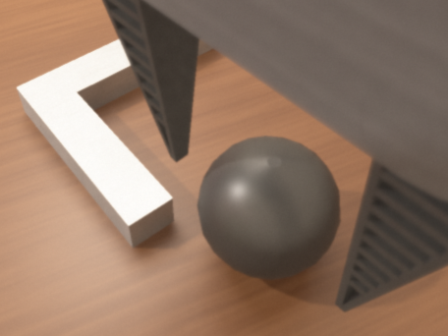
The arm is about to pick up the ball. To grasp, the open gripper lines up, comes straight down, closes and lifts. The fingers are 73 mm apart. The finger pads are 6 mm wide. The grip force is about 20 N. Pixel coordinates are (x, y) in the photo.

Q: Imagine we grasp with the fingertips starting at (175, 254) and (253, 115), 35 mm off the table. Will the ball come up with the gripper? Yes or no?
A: No
